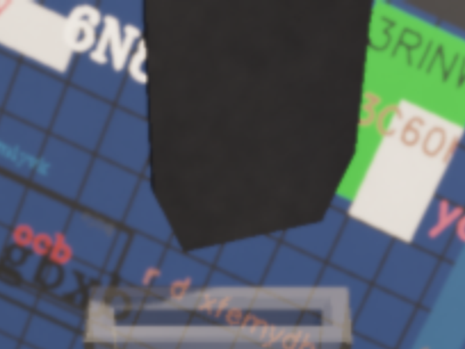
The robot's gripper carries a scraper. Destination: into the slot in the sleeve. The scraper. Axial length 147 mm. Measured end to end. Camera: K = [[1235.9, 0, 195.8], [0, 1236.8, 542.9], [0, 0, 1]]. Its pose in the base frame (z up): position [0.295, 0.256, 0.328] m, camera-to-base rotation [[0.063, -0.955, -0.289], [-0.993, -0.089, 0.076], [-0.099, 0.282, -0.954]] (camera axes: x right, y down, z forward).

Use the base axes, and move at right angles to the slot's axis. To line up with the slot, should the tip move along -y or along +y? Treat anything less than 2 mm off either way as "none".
+y
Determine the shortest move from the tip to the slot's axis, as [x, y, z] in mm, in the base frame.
[-2.4, 3.1, 3.1]
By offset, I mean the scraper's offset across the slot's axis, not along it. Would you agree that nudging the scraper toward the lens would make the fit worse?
No
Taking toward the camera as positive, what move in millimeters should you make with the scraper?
3.6 mm
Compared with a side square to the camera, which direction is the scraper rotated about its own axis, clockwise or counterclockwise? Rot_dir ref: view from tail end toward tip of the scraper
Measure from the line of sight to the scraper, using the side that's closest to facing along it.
counterclockwise
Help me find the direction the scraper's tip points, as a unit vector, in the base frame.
[-0.79, 0.00, -0.61]
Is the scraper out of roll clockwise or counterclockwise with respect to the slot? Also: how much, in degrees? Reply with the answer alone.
18.7° counterclockwise
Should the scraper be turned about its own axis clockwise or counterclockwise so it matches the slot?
clockwise
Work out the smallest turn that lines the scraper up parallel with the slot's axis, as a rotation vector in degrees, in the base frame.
[0, 0, 0]
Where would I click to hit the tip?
(252, 235)
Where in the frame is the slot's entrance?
(217, 311)
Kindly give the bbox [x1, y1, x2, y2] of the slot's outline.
[111, 302, 323, 320]
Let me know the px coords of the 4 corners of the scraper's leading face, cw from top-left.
(182, 248), (319, 218), (321, 221), (184, 252)
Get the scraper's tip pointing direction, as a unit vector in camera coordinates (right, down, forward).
[0.01, 0.59, 0.81]
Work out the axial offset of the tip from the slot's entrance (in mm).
7.2
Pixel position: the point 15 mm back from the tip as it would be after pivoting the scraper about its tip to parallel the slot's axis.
(257, 107)
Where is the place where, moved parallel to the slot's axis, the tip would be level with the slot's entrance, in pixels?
(250, 288)
